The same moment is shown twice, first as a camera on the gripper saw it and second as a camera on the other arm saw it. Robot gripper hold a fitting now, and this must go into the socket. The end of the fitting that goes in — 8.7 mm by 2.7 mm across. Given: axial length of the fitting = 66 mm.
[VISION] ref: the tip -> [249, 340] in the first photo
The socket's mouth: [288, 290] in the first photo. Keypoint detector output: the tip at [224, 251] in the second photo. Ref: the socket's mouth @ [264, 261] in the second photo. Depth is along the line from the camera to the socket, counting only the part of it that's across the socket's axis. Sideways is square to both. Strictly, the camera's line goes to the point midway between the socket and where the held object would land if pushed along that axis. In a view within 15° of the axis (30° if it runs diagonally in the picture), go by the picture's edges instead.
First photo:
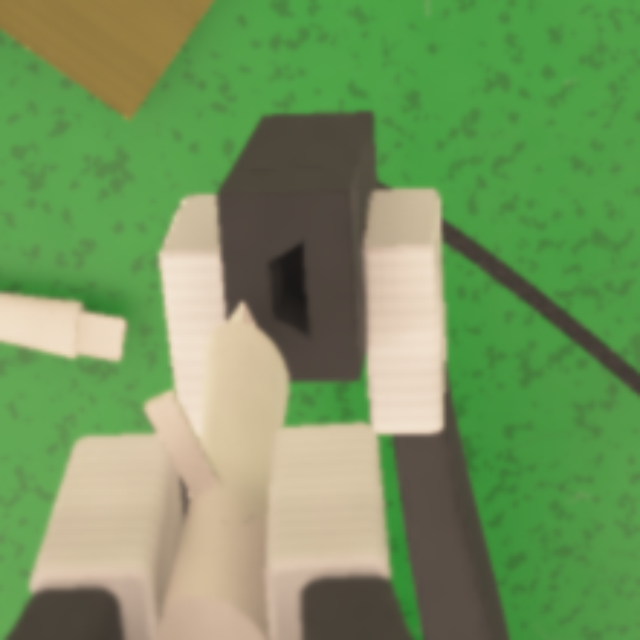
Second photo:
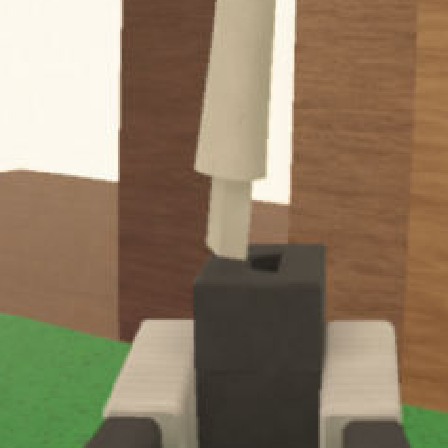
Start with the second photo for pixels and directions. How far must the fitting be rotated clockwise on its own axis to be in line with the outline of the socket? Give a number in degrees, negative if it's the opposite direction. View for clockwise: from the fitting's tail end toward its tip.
21
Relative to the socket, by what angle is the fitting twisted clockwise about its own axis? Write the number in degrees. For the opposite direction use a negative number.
-21
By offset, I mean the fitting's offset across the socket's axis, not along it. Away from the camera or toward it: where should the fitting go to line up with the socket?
Away from it
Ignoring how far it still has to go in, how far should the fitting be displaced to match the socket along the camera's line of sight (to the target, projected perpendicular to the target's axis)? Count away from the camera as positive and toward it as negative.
+4.3 mm
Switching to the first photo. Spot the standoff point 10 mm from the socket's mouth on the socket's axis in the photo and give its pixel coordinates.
[277, 321]
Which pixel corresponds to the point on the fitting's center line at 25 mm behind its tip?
[240, 433]
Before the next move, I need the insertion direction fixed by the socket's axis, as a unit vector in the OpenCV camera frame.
[0.09, -0.26, 0.96]
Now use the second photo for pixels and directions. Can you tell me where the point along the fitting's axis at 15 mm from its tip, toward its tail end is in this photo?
[235, 120]
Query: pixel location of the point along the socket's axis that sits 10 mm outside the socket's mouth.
[262, 178]
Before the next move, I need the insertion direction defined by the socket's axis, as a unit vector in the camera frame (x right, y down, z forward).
[0.00, 0.99, 0.14]
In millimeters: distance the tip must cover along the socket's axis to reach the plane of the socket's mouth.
2.3 mm
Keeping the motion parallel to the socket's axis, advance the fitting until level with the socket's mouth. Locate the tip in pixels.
[224, 270]
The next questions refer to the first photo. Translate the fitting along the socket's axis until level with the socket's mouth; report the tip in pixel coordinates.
[252, 333]
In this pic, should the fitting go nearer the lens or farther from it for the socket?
Nearer
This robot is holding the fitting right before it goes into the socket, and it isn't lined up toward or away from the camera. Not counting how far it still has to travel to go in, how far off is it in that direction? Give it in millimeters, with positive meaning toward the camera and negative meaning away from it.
-6.0 mm
